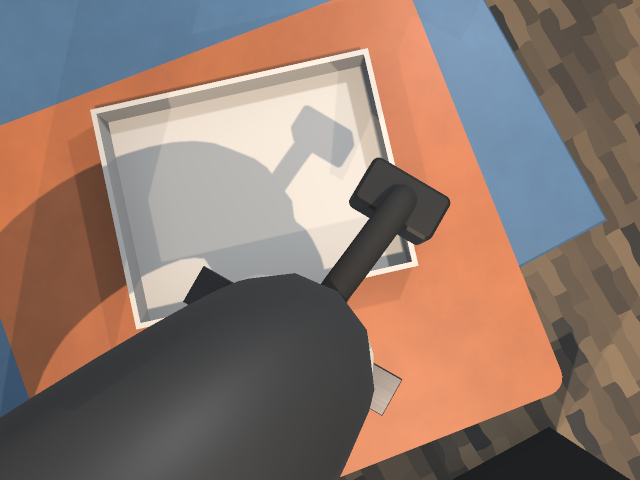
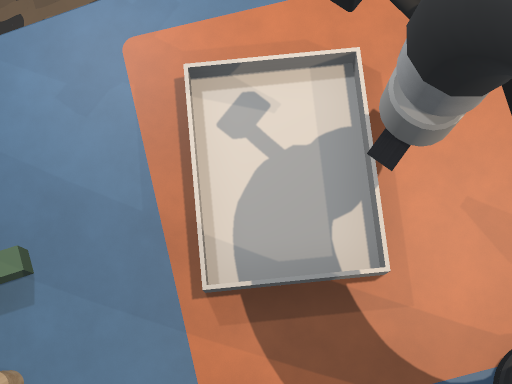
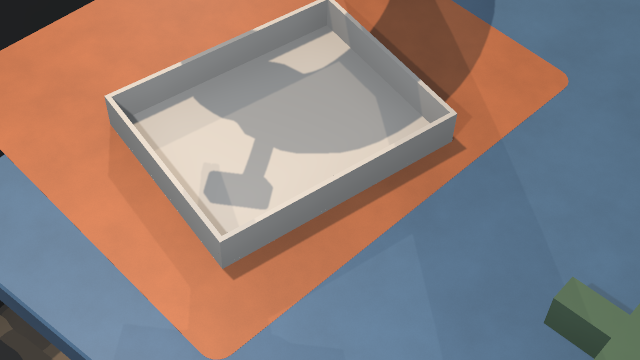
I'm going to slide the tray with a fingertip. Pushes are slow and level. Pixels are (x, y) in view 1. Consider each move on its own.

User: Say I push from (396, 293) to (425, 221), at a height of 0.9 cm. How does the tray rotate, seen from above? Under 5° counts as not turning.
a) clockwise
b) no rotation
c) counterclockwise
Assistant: c

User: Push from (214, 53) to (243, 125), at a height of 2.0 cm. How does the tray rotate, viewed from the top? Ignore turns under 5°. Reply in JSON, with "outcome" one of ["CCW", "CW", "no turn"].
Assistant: {"outcome": "no turn"}

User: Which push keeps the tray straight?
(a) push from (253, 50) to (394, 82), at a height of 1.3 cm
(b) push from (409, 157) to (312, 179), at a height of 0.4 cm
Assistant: (b)
